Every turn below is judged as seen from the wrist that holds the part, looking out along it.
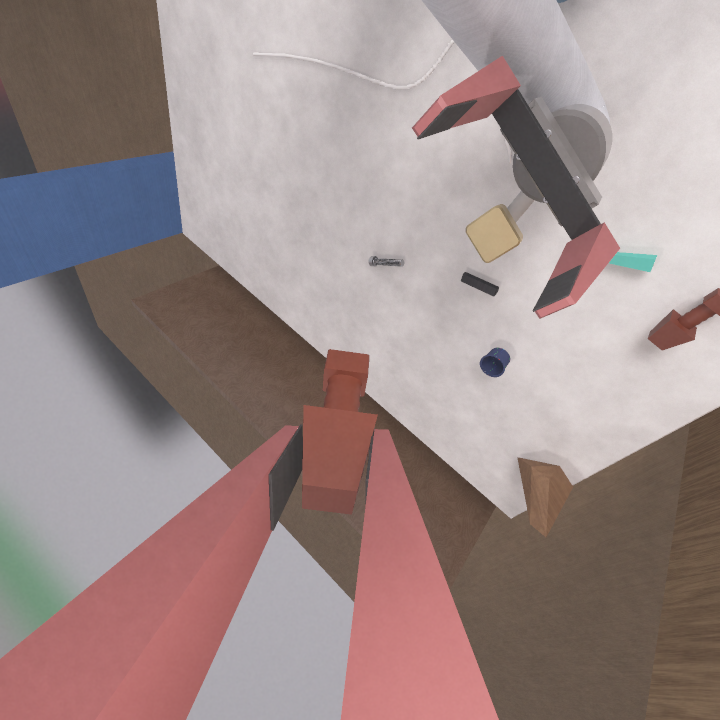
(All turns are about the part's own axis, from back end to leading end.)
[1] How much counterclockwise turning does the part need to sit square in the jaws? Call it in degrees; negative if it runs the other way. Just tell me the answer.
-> 8
